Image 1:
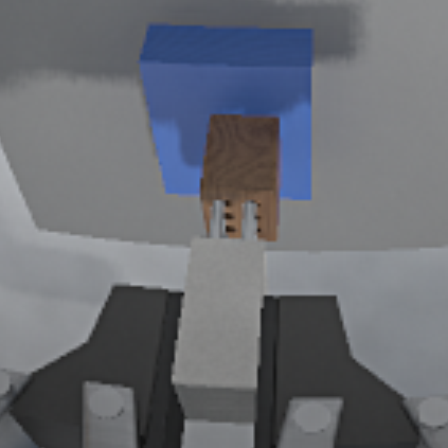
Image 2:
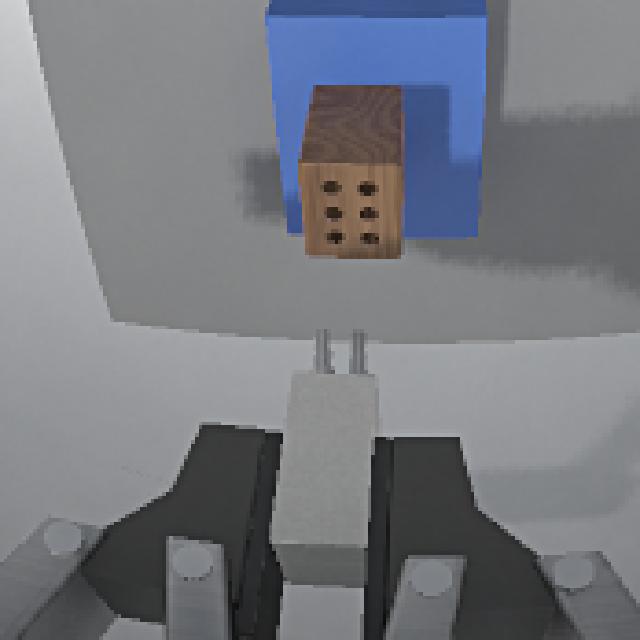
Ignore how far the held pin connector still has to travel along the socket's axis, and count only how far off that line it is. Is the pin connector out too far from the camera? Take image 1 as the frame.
No
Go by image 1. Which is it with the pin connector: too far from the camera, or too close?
Too close to the camera, 18.0 mm.
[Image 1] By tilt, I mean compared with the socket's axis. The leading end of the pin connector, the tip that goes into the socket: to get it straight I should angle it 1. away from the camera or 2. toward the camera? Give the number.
2
